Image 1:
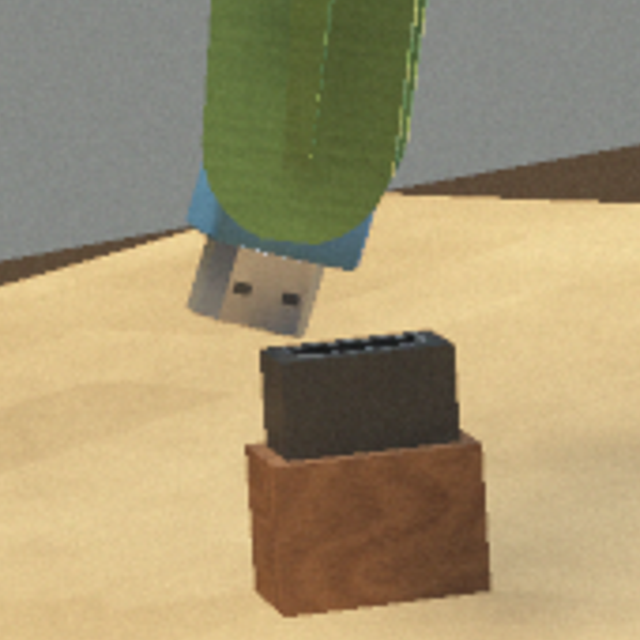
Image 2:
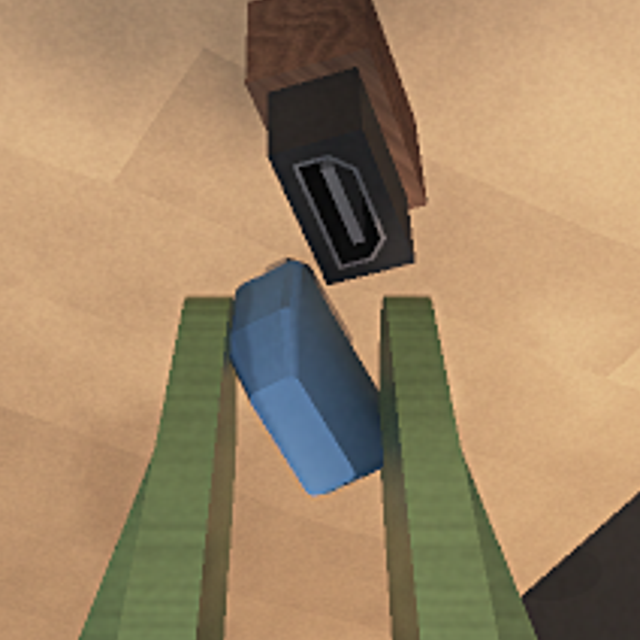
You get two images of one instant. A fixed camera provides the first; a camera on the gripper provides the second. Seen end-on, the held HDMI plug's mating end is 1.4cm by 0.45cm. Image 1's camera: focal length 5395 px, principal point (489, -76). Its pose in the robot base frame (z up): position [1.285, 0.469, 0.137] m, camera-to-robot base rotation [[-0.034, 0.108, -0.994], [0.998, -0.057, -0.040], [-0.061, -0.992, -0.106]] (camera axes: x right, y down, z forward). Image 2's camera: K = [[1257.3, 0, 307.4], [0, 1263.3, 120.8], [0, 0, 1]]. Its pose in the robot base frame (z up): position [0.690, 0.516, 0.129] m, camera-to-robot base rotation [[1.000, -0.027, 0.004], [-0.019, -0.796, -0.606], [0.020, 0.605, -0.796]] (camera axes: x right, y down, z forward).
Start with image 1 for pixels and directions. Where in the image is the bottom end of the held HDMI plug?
(248, 325)

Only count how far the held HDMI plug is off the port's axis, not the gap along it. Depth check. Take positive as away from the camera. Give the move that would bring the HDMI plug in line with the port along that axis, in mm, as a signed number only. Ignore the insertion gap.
-4

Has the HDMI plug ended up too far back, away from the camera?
Yes

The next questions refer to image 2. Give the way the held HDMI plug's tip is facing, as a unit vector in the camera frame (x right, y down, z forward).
[0.04, -0.30, 0.95]

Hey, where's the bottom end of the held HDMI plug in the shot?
(313, 308)

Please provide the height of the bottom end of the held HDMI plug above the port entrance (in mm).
2

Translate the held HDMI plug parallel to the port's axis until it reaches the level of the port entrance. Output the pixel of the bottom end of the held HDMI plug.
(313, 293)

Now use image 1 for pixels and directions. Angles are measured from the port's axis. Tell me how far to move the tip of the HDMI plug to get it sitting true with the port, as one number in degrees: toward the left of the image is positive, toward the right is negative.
-20°

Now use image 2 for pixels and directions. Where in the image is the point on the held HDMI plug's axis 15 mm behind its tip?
(307, 375)

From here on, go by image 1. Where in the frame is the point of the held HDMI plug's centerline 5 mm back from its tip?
(260, 283)

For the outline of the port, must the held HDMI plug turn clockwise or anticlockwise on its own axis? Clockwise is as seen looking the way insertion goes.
Clockwise

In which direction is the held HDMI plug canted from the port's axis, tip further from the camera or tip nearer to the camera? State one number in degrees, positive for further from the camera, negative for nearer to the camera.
-2

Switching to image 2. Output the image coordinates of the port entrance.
(344, 211)

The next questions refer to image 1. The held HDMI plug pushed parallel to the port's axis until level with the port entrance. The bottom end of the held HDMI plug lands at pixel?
(249, 346)

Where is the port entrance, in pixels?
(356, 346)

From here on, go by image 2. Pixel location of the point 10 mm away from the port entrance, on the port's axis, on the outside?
(348, 277)

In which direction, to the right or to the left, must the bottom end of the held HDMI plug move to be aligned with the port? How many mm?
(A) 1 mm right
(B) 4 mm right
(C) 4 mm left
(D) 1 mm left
B
